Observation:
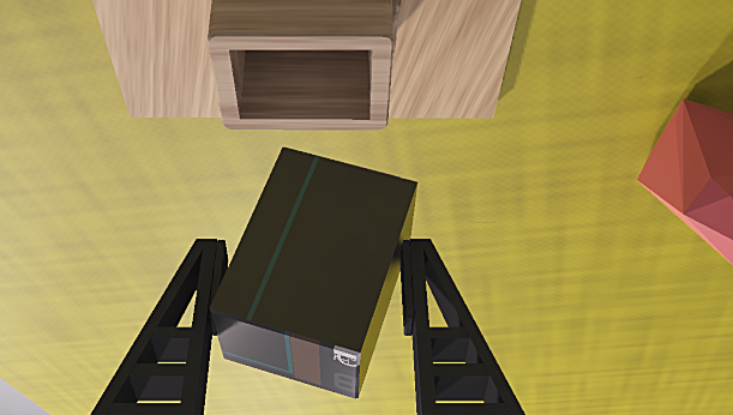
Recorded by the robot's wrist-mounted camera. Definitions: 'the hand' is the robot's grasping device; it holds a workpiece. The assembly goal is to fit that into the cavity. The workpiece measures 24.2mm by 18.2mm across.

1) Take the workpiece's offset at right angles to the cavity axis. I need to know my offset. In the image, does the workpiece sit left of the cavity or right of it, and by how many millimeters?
Right of it, 8.8 mm
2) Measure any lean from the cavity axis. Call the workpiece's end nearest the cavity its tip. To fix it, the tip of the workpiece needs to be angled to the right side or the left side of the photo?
It needs to be angled to the left side.
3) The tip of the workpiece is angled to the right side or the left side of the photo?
It is angled to the right side.
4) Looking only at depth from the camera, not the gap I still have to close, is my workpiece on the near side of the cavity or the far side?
It's on the far side.
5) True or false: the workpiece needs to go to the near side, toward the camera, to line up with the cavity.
True
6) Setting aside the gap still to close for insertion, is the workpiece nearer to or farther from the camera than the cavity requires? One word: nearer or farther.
farther
